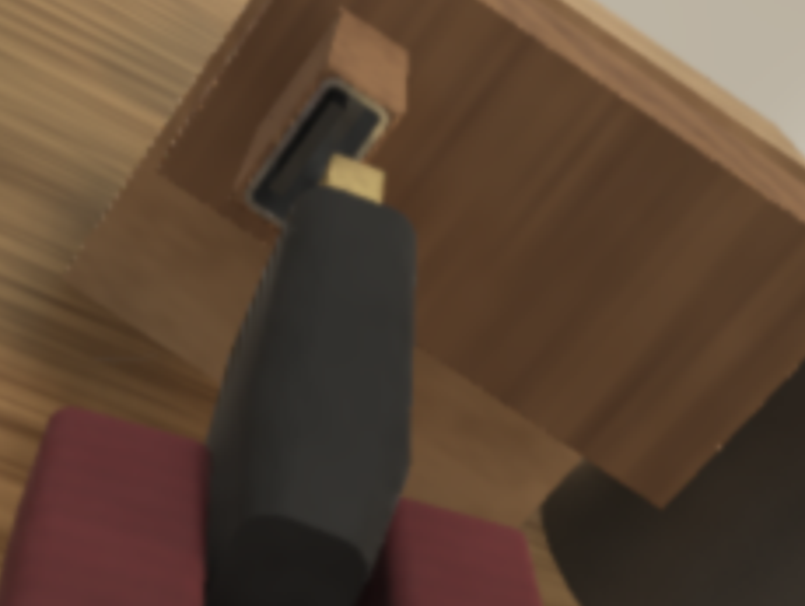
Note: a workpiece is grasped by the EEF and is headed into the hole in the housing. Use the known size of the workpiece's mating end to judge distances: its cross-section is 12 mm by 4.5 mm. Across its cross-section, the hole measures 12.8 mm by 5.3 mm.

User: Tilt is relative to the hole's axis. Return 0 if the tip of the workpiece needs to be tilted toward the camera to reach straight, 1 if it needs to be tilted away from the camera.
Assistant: 1
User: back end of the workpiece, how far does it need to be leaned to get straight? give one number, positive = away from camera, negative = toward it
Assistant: -6°
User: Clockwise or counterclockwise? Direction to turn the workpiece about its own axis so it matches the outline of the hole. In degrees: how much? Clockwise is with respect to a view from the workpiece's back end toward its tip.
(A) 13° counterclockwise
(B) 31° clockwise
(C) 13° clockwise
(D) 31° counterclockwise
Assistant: C
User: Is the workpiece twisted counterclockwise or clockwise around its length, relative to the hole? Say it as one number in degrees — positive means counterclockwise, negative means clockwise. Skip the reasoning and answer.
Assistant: +13
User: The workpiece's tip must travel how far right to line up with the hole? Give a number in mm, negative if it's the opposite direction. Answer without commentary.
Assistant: -2.6
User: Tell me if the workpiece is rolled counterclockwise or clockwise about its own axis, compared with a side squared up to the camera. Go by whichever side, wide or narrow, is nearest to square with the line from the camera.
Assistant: clockwise
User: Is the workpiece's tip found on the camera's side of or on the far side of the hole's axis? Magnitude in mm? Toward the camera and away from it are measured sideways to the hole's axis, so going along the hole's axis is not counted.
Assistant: 3.7 mm to the far side
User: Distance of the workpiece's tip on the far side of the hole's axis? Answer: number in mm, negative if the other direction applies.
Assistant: +3.7
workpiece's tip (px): (332, 222)
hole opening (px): (314, 158)
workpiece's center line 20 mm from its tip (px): (309, 365)
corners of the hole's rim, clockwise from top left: (331, 81), (384, 117), (298, 232), (247, 198)
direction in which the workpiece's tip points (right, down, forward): [0.13, -0.37, 0.92]
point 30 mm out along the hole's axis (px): (273, 324)
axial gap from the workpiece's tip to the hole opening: 3.8 mm
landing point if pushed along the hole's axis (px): (335, 205)
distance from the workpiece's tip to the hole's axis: 4.5 mm
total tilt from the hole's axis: 6°
